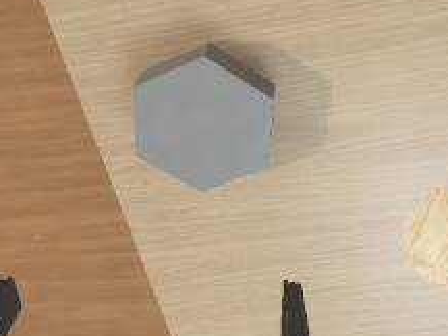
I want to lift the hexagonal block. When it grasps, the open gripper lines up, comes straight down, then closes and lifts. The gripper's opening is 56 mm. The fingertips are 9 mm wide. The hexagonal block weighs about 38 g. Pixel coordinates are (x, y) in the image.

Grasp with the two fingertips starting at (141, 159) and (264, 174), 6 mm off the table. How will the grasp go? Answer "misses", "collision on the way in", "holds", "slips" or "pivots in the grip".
slips
